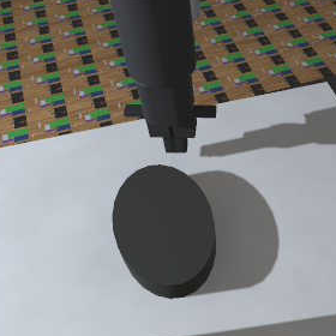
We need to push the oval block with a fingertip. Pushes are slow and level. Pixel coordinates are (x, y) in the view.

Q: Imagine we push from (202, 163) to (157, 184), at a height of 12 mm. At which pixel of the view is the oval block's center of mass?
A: (164, 226)

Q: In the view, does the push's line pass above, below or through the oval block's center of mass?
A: Above it

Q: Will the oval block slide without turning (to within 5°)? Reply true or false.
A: false
